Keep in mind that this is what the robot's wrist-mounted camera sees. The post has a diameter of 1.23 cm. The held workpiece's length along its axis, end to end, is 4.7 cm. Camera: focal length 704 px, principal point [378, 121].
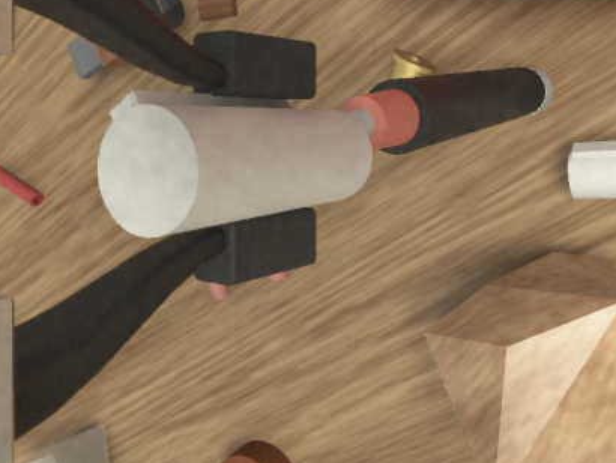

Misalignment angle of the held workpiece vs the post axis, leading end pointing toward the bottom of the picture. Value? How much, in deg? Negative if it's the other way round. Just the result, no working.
+5

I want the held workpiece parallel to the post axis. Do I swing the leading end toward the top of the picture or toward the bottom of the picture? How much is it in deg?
5° up

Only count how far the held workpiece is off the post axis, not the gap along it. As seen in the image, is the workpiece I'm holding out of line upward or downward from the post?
downward

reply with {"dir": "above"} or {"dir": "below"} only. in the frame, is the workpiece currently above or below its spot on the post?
{"dir": "below"}

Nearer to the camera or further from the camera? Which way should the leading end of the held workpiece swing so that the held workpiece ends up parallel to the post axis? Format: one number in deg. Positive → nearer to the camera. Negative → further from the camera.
+3

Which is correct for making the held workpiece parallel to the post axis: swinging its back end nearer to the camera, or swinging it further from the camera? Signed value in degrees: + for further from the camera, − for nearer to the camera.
+3
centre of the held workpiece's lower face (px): [332, 154]
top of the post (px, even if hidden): [336, 128]
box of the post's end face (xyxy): [328, 119, 345, 138]
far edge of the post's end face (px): [328, 130]
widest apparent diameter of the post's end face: 20 px
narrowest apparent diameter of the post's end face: 17 px
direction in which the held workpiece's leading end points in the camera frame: [0.44, 0.00, 0.90]
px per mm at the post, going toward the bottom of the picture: 5.4
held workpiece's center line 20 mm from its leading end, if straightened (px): [266, 172]
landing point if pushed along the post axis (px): [339, 153]
